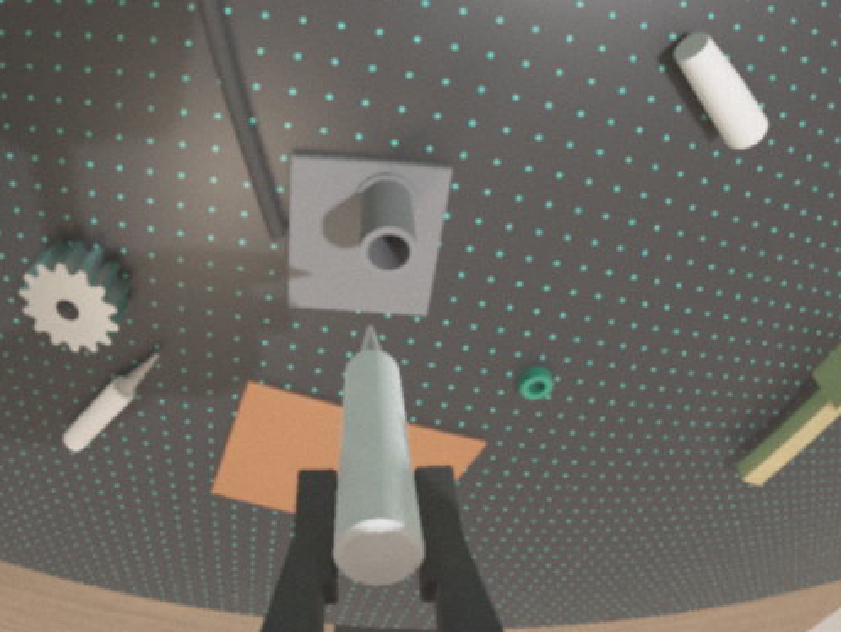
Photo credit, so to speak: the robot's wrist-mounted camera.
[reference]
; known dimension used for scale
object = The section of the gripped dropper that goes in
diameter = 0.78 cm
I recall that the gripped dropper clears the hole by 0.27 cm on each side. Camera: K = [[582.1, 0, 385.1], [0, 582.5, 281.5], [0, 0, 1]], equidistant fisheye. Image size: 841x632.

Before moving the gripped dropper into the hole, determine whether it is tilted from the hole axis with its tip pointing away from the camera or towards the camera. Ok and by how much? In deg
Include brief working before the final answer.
If it were straight, the gripped dropper would be seen about 40° from end-on
It's seen about 19° from end-on
Its back end leans 40 - 19 = 21° towards the camera, so its tip points away from the camera
Answer: away, 21 degrees
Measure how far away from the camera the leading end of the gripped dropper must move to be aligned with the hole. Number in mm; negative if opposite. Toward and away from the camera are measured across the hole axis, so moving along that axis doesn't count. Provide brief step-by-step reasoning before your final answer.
Tip at (370,328), hole at (388,252)
Gap along the axis ≈ 19.9 mm
Pushed straight in, it lands at (370,288)
Its miss has a component of 35.3 px away from the camera
Scale that way ≈ 2.65 px/mm
Offset = 35.3 / 2.65 = 13.3 mm
Answer: -13.3
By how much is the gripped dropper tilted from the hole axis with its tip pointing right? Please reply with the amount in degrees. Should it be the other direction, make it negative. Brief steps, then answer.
Tip at (370,328)
50 mm back along its center line: (373,406)
If it were straight, that would be at (370,466)
The difference has a component of 4.7 px right
At about 4.54 px/mm, that's 4.7 / 4.54 = 1.0 mm
Its back end leans asin(1.0 / 50) = 1° that way, so its tip points left
Answer: -1
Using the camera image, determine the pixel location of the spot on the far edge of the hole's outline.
(389,270)
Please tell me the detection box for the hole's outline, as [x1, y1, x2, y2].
[367, 233, 410, 270]
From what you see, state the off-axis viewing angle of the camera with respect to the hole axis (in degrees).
32 degrees
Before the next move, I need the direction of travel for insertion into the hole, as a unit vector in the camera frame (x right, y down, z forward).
[-0.02, -0.57, 0.82]
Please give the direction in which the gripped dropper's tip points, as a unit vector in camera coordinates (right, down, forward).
[-0.04, -0.26, 0.97]
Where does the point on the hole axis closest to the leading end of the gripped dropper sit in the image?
(390,290)
